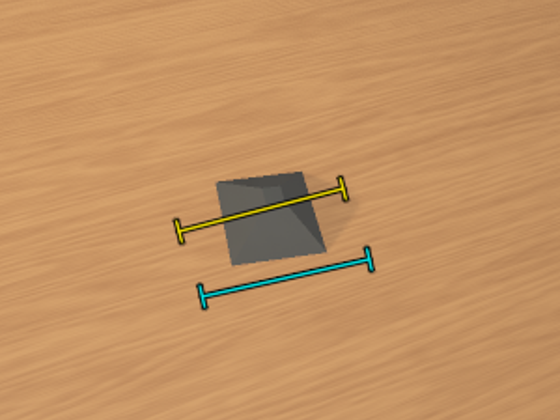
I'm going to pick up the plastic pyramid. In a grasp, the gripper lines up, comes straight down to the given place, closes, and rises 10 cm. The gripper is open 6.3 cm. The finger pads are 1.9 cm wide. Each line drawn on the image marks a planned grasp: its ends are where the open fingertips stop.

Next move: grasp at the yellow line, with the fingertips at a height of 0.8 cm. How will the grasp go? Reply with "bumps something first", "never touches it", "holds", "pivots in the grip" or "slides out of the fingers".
slides out of the fingers
